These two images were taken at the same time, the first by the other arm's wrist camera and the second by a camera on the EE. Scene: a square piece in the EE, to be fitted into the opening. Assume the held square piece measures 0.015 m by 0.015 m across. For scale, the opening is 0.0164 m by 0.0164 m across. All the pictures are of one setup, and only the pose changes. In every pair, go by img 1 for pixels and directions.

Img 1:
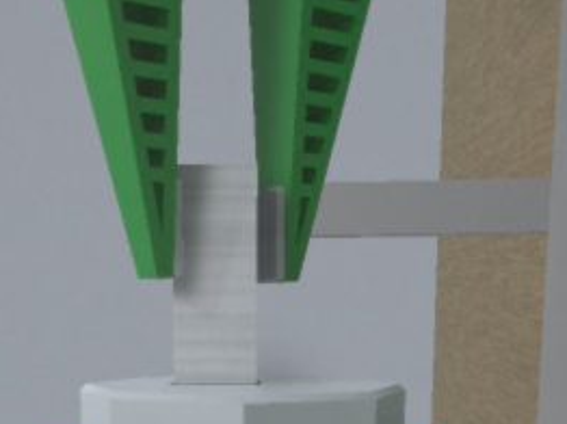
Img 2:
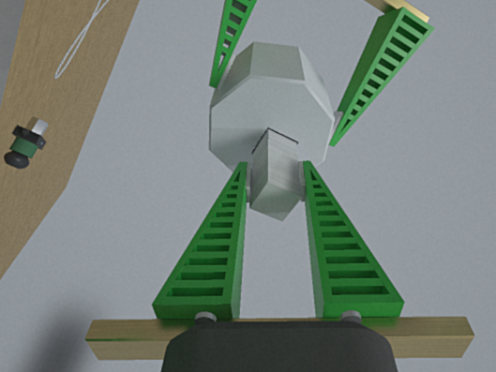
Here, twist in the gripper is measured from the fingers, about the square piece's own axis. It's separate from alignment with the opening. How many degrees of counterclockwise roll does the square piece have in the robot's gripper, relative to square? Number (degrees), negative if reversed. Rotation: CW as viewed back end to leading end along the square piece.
-30
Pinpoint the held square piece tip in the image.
(216, 381)
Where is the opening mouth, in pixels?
(216, 382)
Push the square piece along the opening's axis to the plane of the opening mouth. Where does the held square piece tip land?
(216, 382)

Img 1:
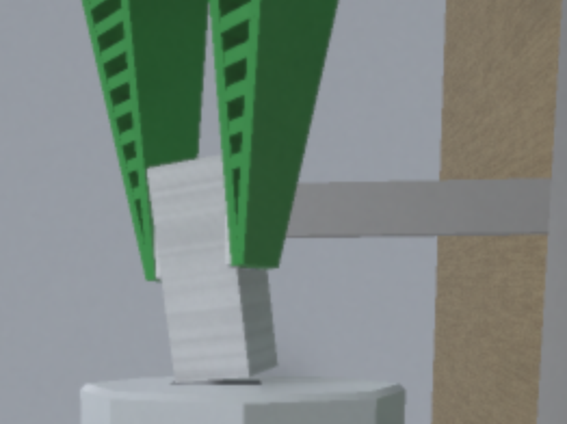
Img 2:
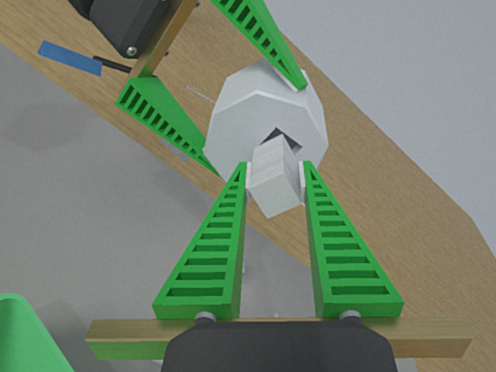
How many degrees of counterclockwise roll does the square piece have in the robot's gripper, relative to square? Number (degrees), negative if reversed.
27
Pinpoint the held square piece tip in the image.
(227, 374)
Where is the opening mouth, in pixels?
(216, 382)
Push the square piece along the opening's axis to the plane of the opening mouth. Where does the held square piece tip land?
(227, 382)

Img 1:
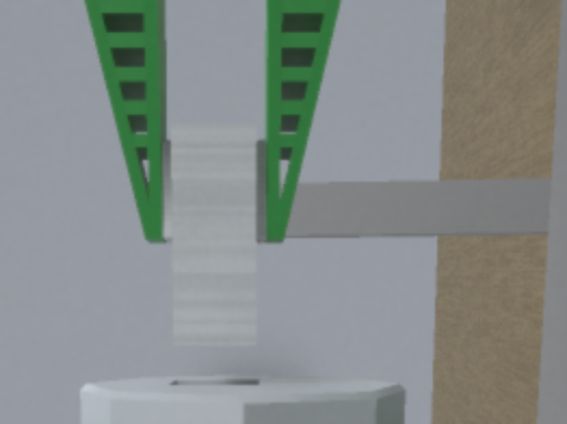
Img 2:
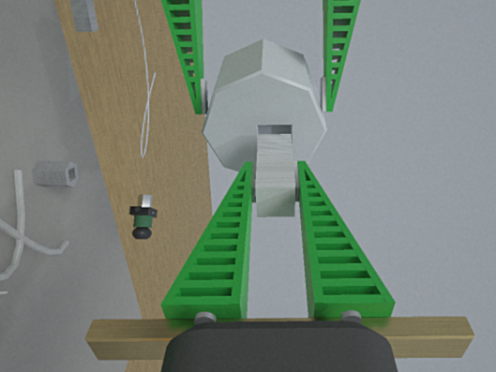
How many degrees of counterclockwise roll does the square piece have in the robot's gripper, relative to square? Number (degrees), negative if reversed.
0
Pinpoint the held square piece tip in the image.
(216, 344)
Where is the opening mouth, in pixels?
(216, 382)
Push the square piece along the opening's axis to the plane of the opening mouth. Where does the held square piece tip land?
(216, 382)

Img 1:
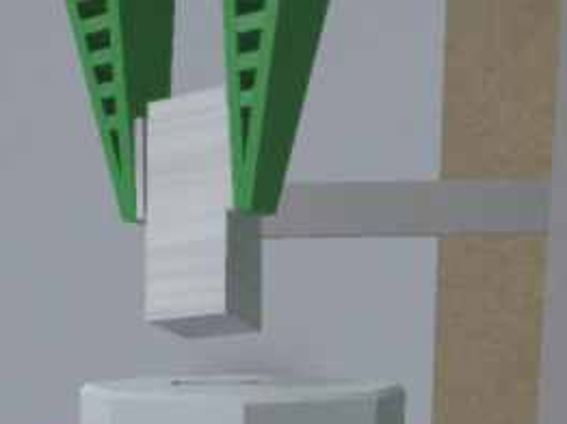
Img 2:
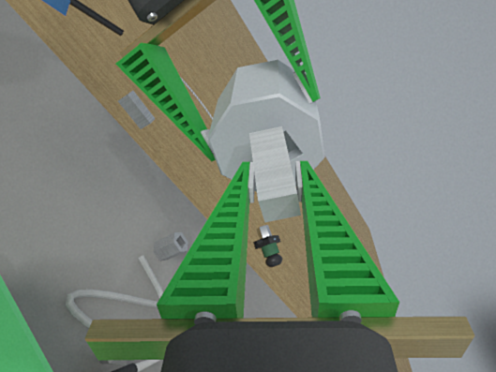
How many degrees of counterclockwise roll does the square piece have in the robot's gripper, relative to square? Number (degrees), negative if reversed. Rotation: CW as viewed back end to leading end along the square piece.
8
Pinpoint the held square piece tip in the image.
(204, 326)
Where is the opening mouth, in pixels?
(216, 382)
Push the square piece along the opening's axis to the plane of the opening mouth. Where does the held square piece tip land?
(205, 386)
